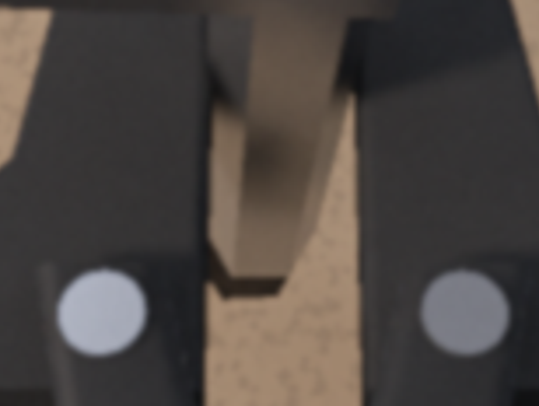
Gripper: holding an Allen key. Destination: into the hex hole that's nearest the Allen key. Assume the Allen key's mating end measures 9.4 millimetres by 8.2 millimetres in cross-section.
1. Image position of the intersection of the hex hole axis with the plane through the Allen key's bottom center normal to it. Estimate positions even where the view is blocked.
(245, 203)

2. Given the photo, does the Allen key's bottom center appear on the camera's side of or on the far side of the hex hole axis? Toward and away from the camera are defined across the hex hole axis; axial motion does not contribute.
camera's side

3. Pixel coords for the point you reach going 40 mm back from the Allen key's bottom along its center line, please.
(285, 54)

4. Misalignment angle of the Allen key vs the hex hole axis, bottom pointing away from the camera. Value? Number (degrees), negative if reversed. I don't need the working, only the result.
7.3

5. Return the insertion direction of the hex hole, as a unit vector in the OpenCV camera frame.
[0.00, 0.50, 0.86]

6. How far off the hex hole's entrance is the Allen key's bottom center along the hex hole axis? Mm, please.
11.4 mm

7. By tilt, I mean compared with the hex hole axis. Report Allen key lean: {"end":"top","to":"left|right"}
{"end":"top","to":"right"}

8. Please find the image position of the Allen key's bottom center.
(260, 231)

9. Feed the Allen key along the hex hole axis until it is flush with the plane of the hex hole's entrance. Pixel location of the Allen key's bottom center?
(262, 279)

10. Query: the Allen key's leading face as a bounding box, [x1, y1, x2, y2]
[215, 191, 305, 272]
